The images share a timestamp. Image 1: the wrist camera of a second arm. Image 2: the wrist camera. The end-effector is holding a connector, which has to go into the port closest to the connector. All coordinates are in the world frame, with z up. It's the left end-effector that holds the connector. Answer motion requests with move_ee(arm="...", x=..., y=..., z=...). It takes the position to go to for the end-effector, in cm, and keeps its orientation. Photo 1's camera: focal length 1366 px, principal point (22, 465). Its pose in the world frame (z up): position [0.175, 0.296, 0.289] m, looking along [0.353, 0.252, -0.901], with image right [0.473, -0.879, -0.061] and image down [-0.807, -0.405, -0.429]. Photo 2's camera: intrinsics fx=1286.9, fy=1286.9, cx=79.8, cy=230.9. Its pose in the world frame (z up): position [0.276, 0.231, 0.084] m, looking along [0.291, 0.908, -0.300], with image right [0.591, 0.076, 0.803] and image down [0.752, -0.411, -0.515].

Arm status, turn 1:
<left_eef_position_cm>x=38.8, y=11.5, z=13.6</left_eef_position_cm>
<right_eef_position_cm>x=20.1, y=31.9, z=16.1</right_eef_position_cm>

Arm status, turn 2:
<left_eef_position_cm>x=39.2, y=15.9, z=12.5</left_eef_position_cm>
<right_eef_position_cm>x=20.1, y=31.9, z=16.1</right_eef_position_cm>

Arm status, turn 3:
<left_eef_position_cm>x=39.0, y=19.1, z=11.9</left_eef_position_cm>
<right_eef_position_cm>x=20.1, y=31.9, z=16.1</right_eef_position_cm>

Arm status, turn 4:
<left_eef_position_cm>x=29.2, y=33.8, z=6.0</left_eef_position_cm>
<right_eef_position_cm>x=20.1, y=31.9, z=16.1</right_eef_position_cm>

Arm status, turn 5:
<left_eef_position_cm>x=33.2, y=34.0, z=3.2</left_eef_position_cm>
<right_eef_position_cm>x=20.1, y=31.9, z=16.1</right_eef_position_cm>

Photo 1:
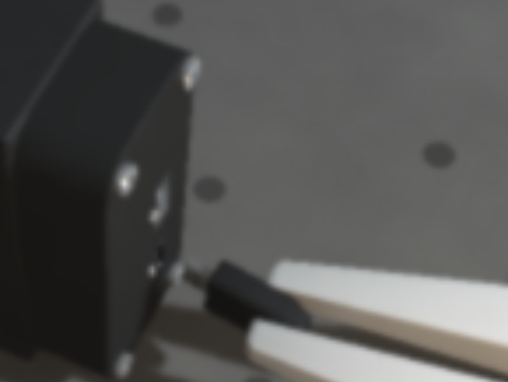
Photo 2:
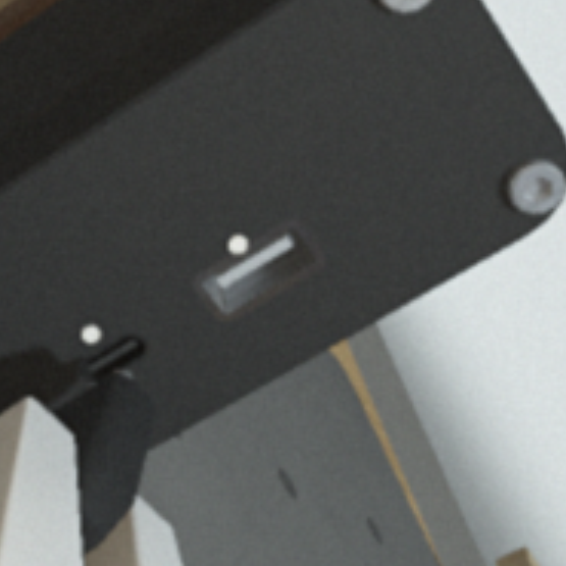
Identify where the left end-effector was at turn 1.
x=38.8, y=11.5, z=13.6
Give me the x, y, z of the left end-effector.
x=33.2, y=34.0, z=3.2
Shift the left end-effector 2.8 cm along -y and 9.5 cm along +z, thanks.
move_ee(arm="left", x=33.2, y=31.2, z=12.7)
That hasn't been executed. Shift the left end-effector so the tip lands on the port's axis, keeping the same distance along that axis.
move_ee(arm="left", x=33.2, y=34.0, z=3.3)
